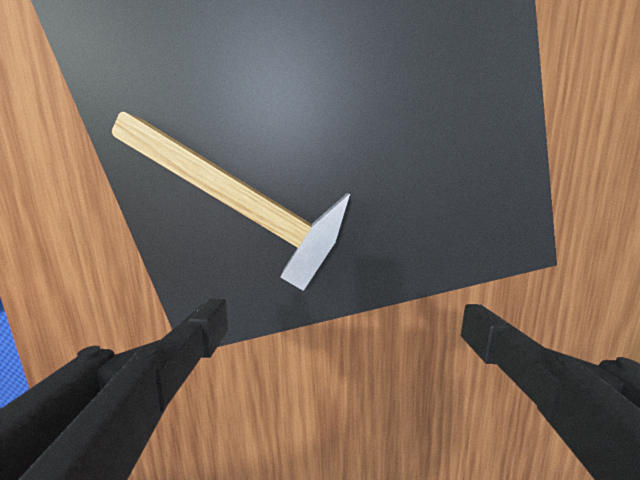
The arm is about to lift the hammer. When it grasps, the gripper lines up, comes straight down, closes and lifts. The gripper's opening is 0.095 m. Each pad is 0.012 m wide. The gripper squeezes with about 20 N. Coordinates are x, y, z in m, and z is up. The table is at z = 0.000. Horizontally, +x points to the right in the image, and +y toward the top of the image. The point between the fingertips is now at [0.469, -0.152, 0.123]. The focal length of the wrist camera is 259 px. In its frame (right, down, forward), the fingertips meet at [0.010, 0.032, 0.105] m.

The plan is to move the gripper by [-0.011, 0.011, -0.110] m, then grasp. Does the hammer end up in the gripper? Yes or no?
Yes

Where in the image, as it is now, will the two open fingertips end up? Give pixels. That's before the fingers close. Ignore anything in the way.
[260, 235] and [378, 237]
